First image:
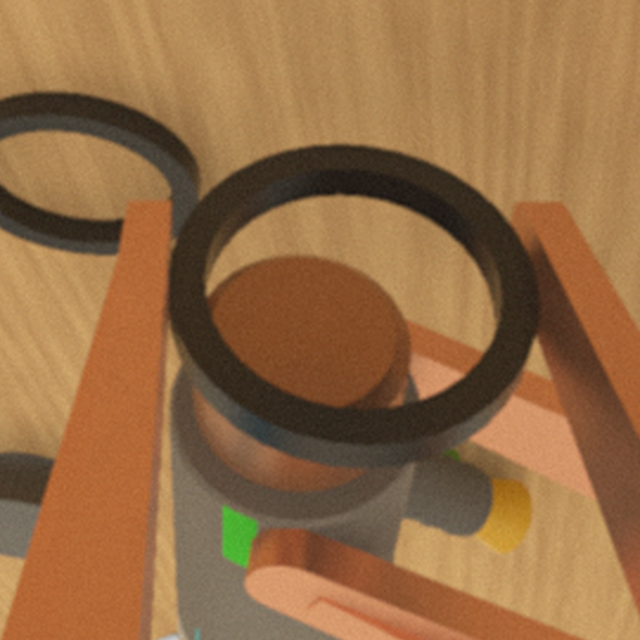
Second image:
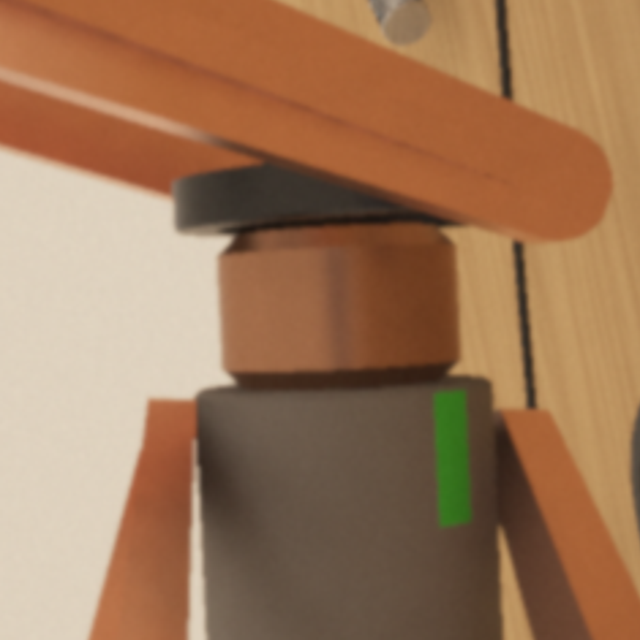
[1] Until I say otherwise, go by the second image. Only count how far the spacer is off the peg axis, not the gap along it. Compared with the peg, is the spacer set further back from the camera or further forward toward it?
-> Further forward

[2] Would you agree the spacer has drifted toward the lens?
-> Yes

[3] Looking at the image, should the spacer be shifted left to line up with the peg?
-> Yes

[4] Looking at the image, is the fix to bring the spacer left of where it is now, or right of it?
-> The fix is to bring it left.
